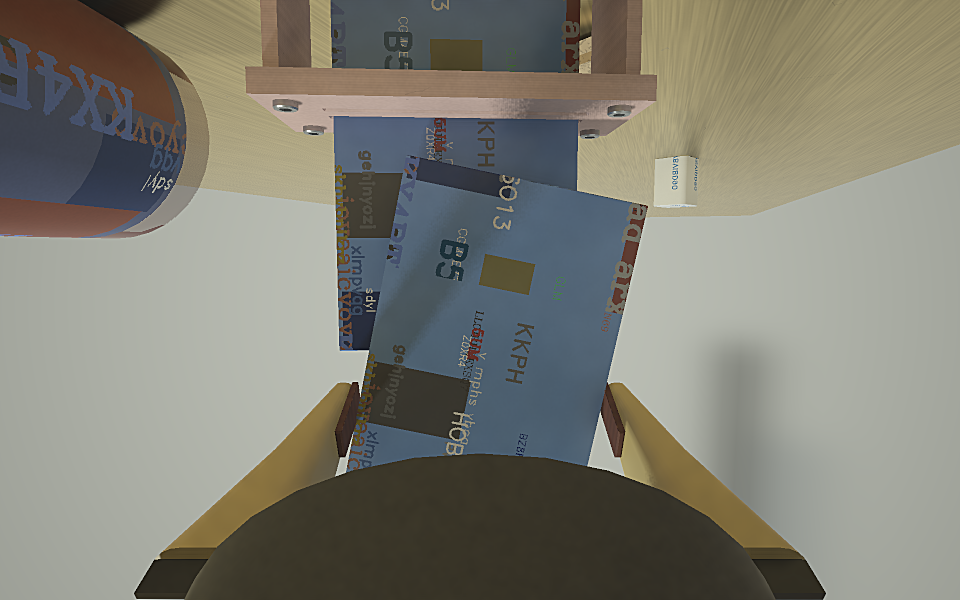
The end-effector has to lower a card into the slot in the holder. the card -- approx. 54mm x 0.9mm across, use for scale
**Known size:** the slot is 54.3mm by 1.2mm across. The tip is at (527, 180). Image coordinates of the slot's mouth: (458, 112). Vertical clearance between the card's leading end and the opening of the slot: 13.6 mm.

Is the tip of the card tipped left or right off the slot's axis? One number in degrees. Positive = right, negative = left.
+12
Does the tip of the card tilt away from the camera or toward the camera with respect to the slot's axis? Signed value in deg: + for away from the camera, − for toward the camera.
+1
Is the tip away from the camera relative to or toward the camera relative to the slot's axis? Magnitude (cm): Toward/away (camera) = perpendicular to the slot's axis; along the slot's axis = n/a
0.42 cm away
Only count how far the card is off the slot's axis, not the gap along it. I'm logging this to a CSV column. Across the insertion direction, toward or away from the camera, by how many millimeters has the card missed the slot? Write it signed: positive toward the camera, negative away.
-4.2
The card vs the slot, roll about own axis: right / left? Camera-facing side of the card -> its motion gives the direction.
left
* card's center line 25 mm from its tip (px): (504, 291)
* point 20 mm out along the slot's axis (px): (458, 208)
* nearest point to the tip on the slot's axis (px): (458, 178)
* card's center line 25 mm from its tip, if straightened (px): (526, 294)
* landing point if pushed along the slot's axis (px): (528, 116)
